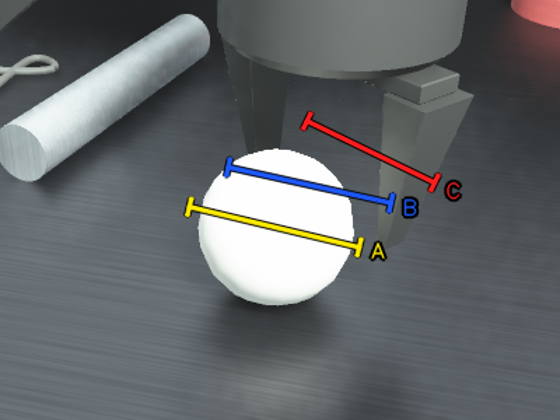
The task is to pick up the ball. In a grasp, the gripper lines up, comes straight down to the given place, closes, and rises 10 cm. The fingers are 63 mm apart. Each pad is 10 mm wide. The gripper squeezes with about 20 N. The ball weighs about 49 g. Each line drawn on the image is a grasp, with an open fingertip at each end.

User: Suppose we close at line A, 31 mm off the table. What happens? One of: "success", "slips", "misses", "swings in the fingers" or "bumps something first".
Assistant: success
